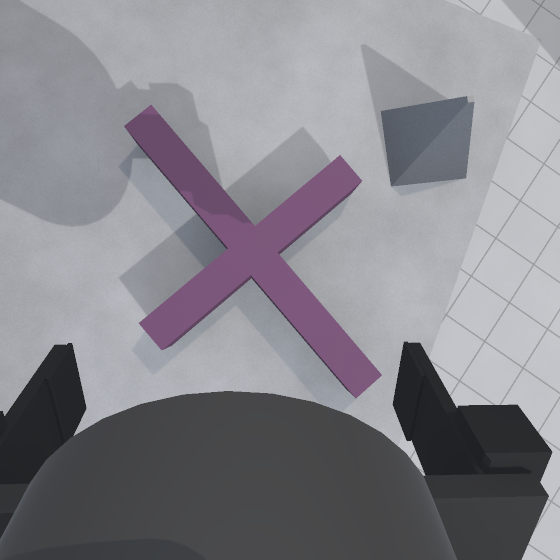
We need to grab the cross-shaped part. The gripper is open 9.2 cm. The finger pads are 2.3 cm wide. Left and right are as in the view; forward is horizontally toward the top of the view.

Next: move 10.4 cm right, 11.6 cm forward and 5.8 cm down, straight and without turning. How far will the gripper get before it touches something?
All the way

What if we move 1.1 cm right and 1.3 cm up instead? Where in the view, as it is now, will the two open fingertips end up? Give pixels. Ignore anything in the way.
[101, 384] and [452, 381]

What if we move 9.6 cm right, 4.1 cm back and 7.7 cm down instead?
[355, 439] and [548, 436]

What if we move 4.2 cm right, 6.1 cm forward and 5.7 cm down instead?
[237, 210] and [449, 212]

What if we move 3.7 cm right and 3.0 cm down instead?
[219, 362] and [471, 360]
